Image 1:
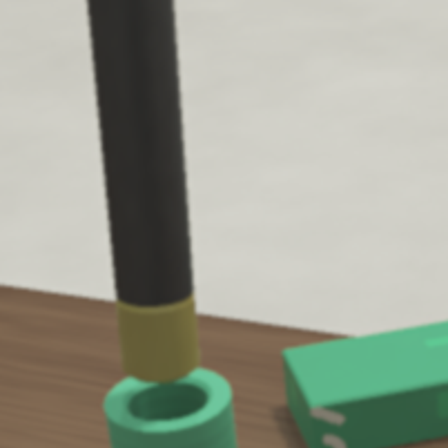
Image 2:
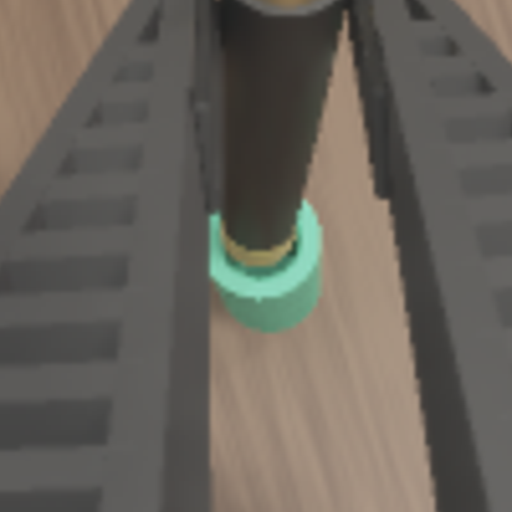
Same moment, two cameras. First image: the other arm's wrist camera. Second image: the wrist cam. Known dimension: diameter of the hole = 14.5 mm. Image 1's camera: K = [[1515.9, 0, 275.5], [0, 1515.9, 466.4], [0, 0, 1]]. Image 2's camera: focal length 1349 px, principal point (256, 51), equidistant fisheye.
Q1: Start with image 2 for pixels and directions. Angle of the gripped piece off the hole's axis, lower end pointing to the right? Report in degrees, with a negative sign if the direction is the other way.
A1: -4
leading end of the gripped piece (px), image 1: (161, 369)
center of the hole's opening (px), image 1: (167, 398)
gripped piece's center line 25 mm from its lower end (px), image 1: (150, 234)
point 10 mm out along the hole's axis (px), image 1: (160, 348)
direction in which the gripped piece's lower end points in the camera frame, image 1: [0.04, 0.87, 0.49]
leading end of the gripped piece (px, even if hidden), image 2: (257, 231)
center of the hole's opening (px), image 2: (260, 239)
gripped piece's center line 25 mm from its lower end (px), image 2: (260, 199)
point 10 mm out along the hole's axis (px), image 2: (257, 228)
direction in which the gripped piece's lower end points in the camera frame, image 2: [-0.02, 0.34, 0.94]
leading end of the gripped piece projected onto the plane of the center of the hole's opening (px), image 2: (258, 238)
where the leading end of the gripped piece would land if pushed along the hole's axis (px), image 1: (165, 398)
